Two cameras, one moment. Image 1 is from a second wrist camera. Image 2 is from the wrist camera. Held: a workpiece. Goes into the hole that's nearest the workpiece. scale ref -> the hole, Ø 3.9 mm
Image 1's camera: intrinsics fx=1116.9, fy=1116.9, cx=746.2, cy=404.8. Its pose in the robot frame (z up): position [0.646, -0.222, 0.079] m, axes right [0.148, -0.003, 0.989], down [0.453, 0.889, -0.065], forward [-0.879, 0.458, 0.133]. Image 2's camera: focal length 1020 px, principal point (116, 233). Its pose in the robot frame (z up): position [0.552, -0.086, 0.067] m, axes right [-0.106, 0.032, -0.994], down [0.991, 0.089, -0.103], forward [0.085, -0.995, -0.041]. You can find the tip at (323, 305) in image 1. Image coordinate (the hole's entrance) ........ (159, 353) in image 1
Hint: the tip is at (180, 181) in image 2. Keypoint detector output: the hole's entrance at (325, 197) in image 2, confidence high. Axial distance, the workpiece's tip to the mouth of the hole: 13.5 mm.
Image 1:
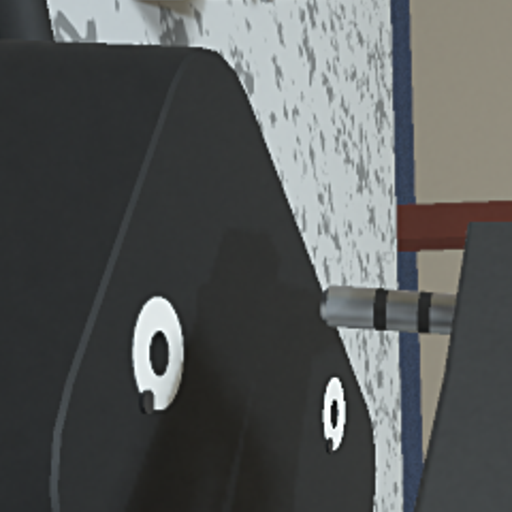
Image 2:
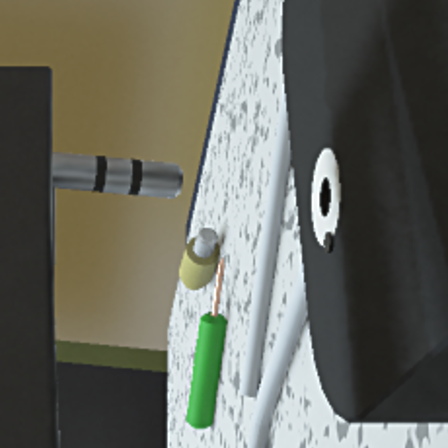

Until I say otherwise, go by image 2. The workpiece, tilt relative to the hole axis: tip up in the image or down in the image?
Down
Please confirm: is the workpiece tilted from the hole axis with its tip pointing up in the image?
No
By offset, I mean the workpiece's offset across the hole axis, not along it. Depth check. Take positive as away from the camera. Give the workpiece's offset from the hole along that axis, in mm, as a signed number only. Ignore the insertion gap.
+4
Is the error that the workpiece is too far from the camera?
Yes
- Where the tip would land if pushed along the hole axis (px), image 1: (154, 301)
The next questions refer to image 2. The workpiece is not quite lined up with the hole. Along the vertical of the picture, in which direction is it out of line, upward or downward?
Upward
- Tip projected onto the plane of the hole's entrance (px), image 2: (314, 184)
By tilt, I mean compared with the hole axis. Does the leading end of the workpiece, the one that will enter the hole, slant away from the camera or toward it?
away
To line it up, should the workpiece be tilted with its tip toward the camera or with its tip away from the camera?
Tilt it 5.3° with its tip toward the camera.
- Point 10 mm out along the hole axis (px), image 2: (222, 195)
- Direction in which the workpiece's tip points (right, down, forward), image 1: [-0.98, -0.06, -0.19]
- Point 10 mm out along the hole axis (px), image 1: (283, 355)
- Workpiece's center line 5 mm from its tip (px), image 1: (386, 309)
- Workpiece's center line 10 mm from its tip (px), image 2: (80, 172)
